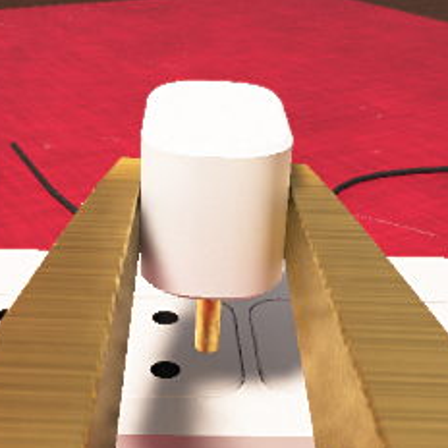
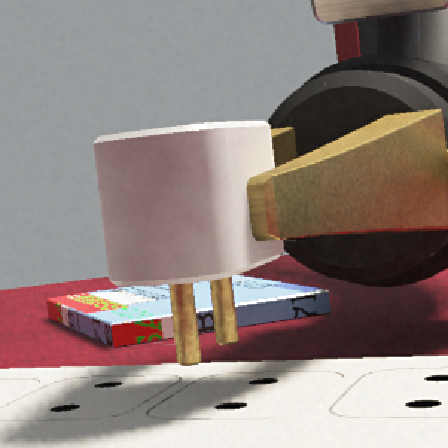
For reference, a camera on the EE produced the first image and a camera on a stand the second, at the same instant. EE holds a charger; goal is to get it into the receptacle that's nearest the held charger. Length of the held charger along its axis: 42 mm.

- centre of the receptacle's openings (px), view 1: [165, 342]
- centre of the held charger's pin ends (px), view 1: [206, 321]
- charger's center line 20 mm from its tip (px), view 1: [210, 225]
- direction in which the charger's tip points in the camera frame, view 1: [-0.03, 0.94, 0.35]
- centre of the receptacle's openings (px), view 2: [248, 393]
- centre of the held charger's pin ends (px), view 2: [209, 353]
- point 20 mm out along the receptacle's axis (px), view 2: [235, 282]
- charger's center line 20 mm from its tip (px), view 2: [197, 245]
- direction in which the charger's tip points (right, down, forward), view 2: [0.11, 0.99, 0.01]
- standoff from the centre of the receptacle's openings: 6.8 mm
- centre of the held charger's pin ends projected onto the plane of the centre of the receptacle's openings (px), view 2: [213, 389]
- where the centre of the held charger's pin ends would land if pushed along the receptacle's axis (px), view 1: [205, 352]

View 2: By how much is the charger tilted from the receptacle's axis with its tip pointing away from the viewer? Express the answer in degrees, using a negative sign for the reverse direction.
0

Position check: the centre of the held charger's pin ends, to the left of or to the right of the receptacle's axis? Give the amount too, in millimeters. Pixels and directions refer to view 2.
6.1 mm left

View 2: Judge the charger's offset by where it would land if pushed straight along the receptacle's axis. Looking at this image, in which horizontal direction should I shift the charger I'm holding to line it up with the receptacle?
To the right.

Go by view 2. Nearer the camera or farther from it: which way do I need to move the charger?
Nearer the camera.

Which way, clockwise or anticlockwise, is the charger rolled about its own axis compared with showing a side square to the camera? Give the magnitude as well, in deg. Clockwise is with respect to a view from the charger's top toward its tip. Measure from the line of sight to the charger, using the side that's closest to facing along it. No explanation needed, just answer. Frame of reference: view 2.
23° clockwise

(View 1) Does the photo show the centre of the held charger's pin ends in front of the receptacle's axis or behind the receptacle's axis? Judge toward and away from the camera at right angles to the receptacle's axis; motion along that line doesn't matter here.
in front
